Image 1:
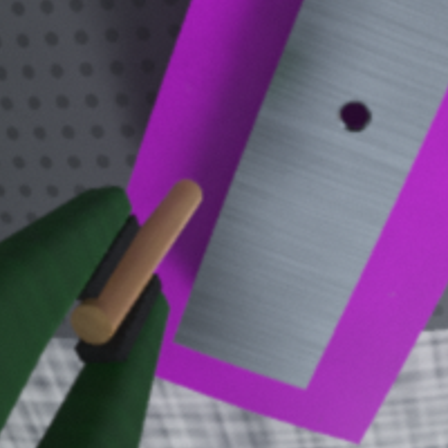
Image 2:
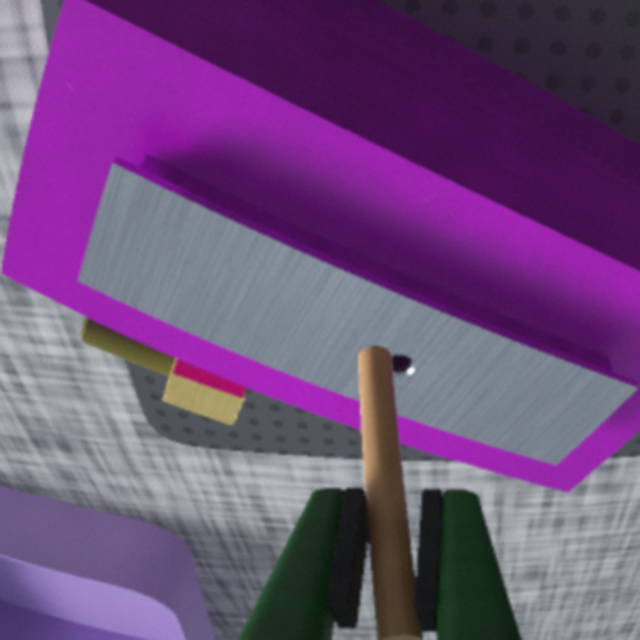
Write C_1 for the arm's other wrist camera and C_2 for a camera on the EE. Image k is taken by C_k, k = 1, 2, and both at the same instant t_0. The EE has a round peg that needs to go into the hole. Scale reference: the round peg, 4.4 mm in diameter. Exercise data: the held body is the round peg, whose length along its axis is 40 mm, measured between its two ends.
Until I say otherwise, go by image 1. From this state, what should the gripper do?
Tilt the round peg's rear end 3° right and 5° farther from the camera, pivoting on its tip. Move the round peg 21.3 mm right and 11.7 mm closer to the camera. Then slide it straight in.
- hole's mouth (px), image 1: (354, 116)
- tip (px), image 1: (186, 193)
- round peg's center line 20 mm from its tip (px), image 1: (147, 247)
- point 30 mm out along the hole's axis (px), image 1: (349, 193)
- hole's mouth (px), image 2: (399, 365)
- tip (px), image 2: (375, 357)
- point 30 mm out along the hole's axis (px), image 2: (394, 508)
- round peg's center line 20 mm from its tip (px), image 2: (384, 480)
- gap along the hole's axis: 21.6 mm
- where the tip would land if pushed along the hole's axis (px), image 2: (382, 258)
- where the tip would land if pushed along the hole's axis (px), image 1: (214, 140)
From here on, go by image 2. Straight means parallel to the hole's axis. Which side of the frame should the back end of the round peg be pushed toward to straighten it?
Left
